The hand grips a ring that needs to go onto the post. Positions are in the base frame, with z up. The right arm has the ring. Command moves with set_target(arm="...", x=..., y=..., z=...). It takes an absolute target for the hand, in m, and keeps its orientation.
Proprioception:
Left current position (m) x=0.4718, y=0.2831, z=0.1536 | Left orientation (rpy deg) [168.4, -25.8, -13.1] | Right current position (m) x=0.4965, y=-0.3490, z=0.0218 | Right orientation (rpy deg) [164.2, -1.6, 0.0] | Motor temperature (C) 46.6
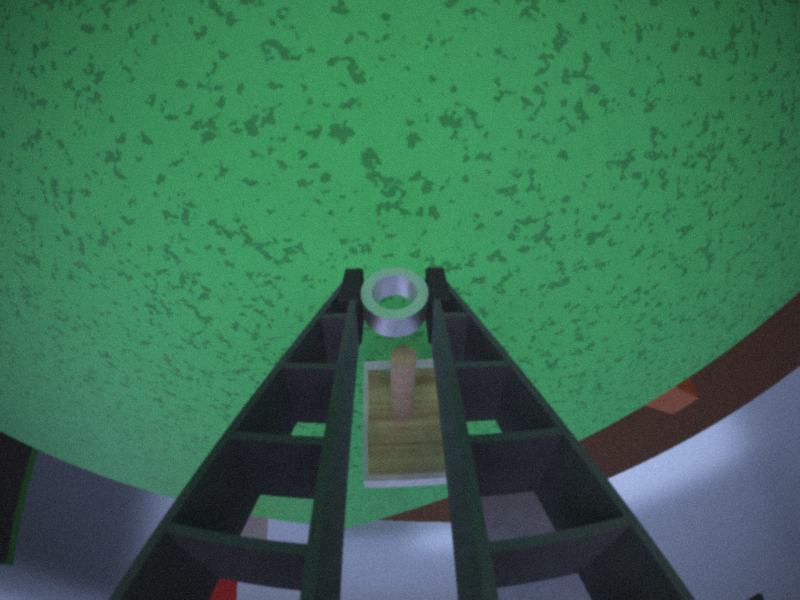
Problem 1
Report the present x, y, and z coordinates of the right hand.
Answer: x=0.4965, y=-0.3490, z=0.0218
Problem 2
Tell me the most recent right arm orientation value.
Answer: [164.2, -1.6, 0.0]
